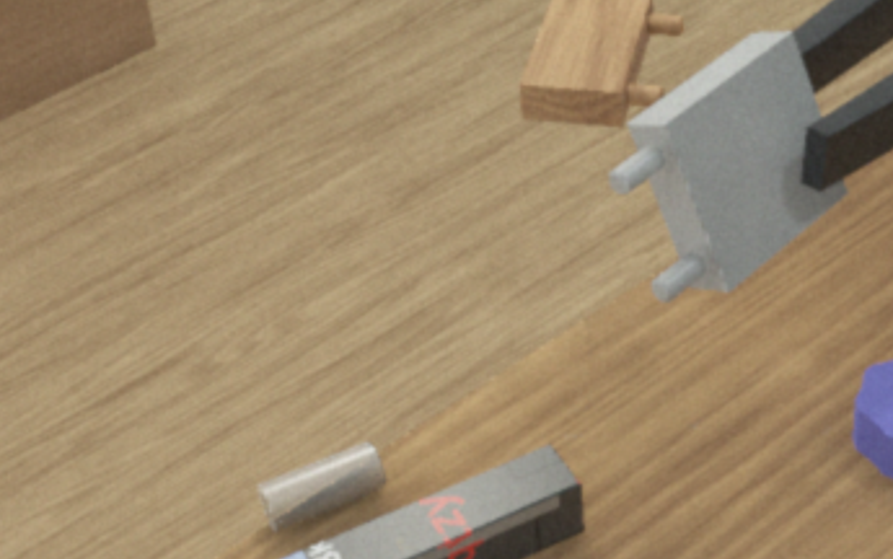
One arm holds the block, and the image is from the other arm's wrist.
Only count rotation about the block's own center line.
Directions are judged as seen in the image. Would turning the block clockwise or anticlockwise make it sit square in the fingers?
clockwise

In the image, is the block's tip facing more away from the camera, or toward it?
toward
